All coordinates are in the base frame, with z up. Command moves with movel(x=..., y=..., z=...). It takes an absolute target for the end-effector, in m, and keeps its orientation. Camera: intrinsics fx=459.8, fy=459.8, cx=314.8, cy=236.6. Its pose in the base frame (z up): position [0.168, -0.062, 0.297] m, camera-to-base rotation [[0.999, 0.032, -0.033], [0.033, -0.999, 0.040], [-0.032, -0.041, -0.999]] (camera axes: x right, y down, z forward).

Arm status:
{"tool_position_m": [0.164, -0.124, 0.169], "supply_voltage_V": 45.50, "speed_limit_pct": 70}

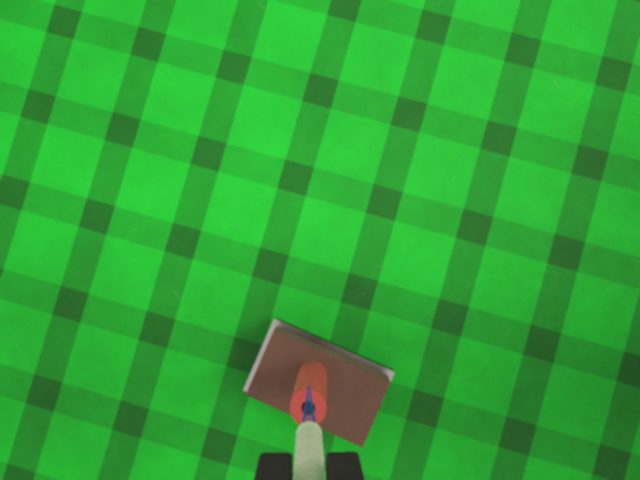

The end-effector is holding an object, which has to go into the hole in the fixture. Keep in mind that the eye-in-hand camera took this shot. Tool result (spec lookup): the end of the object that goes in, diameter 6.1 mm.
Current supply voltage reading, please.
45.50 V

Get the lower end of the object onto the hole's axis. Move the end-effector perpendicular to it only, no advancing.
movel(x=0.164, y=-0.133, z=0.169)
